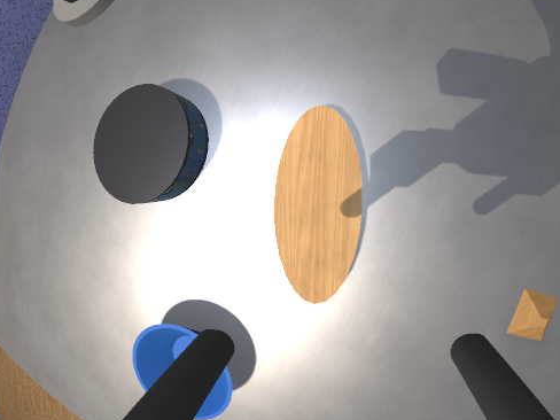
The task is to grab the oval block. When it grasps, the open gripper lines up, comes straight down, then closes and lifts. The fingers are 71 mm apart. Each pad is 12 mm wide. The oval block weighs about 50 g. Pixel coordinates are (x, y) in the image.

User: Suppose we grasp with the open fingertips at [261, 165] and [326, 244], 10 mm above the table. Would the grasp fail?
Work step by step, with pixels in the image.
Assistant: Way in: a finger hits the oval block at [328, 247].
Answer: Yes.
